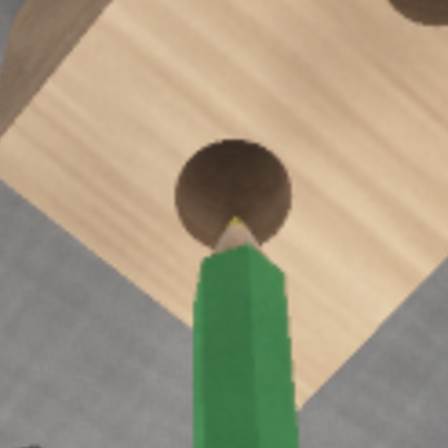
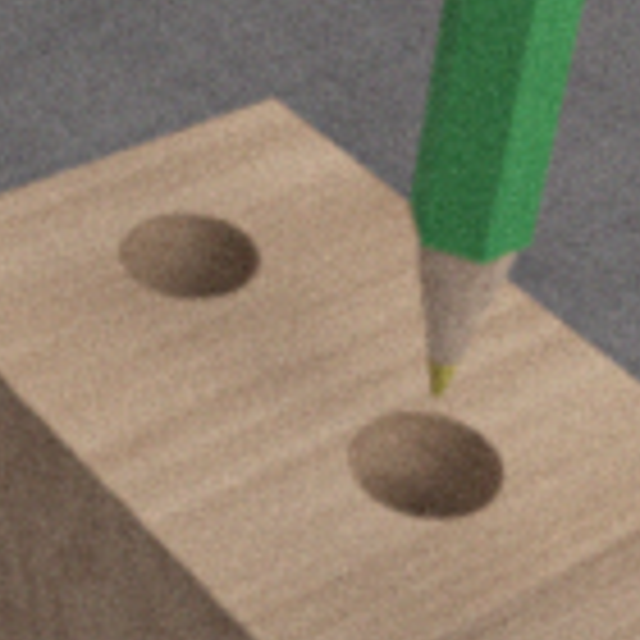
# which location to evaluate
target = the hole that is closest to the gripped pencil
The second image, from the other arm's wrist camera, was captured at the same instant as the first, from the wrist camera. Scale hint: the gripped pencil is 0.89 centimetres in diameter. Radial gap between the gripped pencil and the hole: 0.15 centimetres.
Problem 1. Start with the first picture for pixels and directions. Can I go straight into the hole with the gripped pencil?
Yes. It's lined up and straight, so push it straight in.
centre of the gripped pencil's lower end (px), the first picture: (236, 221)
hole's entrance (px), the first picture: (233, 196)
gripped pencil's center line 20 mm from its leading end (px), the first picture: (239, 310)
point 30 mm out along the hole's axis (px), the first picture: (237, 327)
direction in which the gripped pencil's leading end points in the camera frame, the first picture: [0.01, -0.58, 0.82]
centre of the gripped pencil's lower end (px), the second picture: (436, 393)
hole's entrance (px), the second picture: (425, 464)
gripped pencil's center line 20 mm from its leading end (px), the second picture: (480, 168)
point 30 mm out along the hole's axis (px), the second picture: (488, 131)
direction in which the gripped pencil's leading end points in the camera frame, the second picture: [-0.07, 0.79, 0.61]
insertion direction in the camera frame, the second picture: [-0.07, 0.79, 0.61]
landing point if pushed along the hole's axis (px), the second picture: (423, 462)
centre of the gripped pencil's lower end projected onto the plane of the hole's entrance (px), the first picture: (235, 195)
